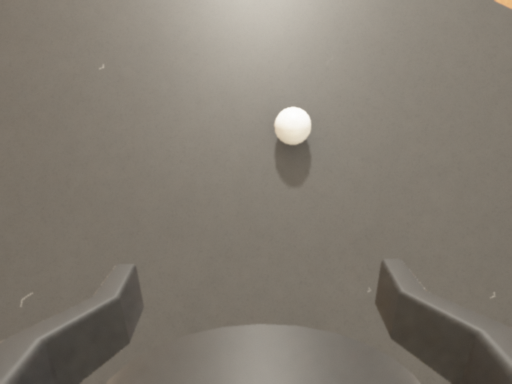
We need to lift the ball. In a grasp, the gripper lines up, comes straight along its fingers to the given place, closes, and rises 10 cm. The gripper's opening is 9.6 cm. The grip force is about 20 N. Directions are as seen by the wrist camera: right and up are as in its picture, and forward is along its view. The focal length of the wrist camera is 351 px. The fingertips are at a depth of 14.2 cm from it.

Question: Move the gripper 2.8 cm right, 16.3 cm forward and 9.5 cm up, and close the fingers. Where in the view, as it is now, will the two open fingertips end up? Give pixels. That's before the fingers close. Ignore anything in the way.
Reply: (234, 126) and (344, 124)

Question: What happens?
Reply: It's held firmly, and lifts cleanly.

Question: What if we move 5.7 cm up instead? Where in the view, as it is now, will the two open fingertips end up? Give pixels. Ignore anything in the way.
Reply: (140, 146) and (377, 141)

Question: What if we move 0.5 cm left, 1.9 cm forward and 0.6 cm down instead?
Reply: (142, 288) and (351, 284)

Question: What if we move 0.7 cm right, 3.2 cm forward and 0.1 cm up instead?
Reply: (175, 268) and (368, 264)
